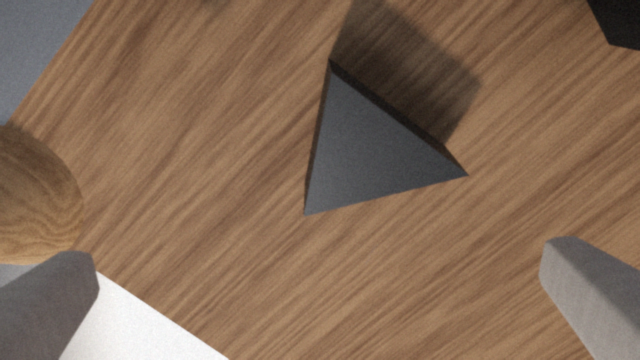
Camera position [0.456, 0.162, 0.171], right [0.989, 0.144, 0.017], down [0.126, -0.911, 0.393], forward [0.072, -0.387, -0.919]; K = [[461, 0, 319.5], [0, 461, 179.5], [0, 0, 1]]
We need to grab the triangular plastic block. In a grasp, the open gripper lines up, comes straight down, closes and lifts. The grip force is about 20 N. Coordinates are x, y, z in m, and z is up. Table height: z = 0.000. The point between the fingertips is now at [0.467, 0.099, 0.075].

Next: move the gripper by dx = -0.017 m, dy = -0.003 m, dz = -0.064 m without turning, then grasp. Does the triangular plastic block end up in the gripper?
No.

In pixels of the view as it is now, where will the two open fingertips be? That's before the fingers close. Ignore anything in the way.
[125, 176] and [418, 167]
